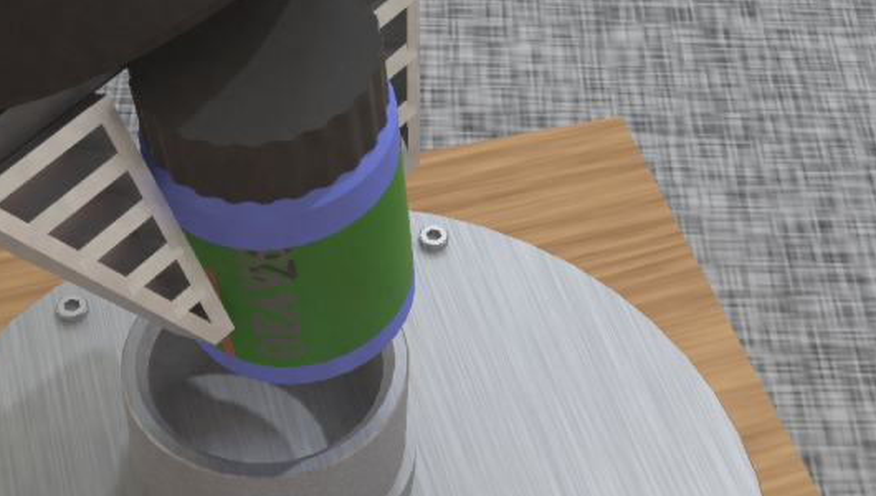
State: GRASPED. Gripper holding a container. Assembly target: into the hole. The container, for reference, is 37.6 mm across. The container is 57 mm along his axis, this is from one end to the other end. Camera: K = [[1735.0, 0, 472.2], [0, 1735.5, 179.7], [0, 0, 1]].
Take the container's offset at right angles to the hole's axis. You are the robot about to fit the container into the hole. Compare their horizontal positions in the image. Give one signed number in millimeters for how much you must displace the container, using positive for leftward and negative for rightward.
+6.2 mm
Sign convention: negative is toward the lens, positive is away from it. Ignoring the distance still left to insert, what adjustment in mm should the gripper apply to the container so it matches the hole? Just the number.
-2.2
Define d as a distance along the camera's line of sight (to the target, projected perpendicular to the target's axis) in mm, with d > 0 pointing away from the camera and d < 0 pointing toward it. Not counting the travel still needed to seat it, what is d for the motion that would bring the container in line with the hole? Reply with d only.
-2.2
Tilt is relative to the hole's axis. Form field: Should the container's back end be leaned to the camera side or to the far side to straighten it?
The back end should be leaned 3° to the far side.
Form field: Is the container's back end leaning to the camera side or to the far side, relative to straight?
The back end leans 3° to the camera side.
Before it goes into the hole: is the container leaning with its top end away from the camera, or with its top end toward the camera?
toward
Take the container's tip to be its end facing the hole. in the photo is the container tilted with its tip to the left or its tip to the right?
right
